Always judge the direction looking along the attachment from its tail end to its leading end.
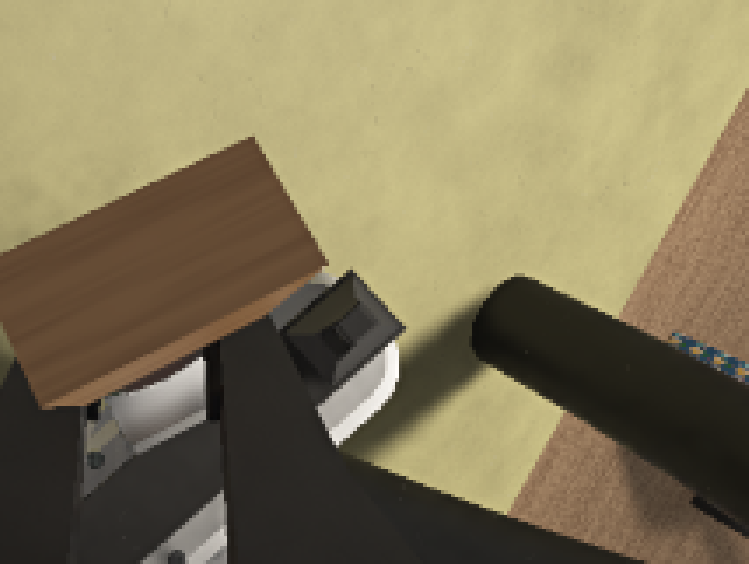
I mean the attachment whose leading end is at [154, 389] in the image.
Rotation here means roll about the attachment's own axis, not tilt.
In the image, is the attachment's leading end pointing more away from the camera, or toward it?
away
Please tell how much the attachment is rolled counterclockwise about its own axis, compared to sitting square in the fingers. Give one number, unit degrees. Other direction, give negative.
27
